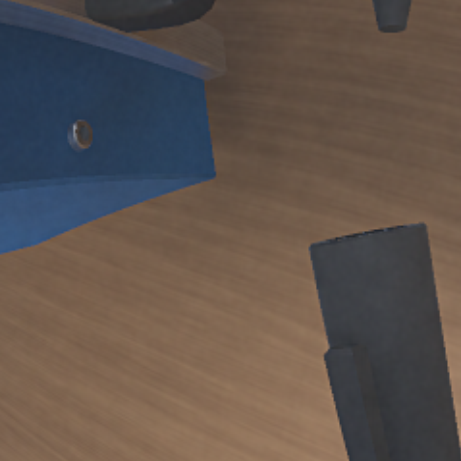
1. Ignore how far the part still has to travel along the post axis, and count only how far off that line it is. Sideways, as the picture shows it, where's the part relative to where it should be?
Too far left

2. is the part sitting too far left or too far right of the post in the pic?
too far left

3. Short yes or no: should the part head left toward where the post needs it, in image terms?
No

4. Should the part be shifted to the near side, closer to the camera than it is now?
Yes

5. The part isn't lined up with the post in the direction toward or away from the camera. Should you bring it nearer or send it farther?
Nearer

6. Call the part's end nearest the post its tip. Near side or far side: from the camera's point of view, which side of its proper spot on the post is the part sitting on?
Far side

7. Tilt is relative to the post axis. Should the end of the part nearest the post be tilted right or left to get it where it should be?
right

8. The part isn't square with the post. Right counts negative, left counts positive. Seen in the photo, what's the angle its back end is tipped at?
-6°
